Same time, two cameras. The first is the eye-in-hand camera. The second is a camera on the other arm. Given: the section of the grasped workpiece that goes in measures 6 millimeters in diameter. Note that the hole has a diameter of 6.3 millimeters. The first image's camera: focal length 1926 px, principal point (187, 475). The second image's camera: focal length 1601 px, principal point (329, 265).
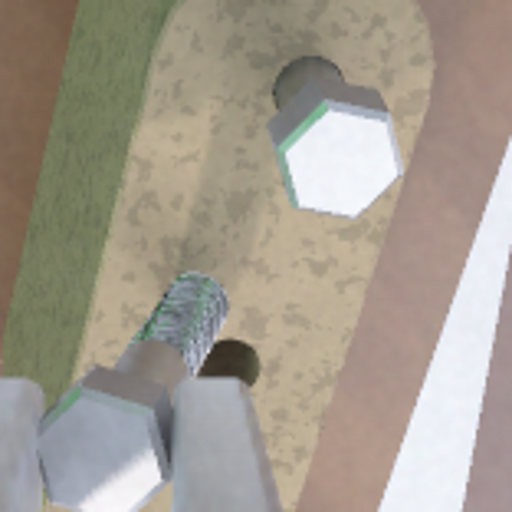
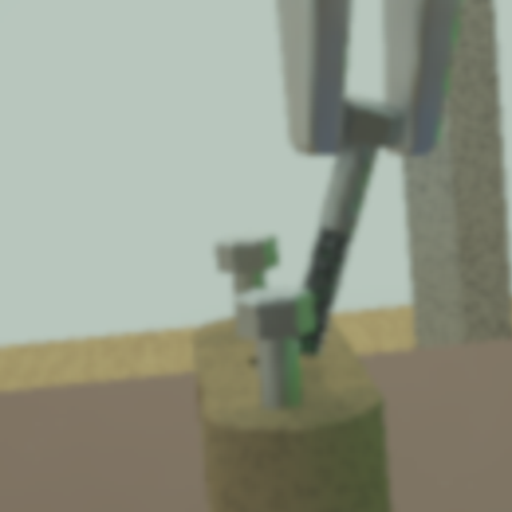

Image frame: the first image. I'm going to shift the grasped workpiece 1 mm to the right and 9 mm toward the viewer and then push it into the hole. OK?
No. That move goes the wrong way. Swing the grasped workpiece's tail end 14° to the right and 15° away from the viewer, pivoting on its tip. Shift the grasped workpiece 1 mm to the right and 9 mm away from the viewer. Then guide it straight in.
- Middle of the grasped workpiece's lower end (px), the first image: (197, 304)
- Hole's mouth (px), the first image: (227, 368)
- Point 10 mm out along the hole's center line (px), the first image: (241, 424)
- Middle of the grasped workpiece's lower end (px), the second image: (302, 350)
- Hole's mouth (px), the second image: (266, 360)
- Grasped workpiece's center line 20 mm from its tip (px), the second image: (337, 226)
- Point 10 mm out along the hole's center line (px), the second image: (260, 297)
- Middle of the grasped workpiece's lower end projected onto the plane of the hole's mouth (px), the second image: (303, 367)
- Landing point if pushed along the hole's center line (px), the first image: (194, 290)
